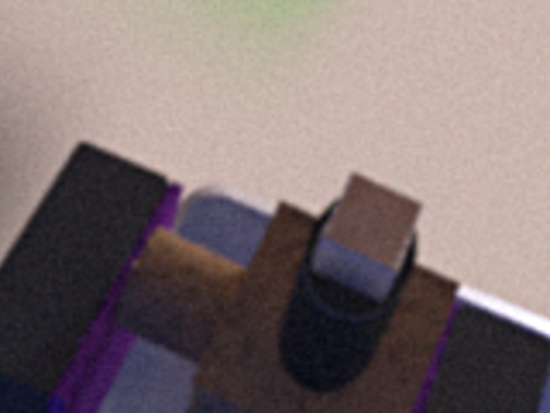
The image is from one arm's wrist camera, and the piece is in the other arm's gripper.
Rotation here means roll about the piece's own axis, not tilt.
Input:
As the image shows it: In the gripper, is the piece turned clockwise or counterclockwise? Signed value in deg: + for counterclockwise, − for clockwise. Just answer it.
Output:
-2.1
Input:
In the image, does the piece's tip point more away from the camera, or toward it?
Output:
toward
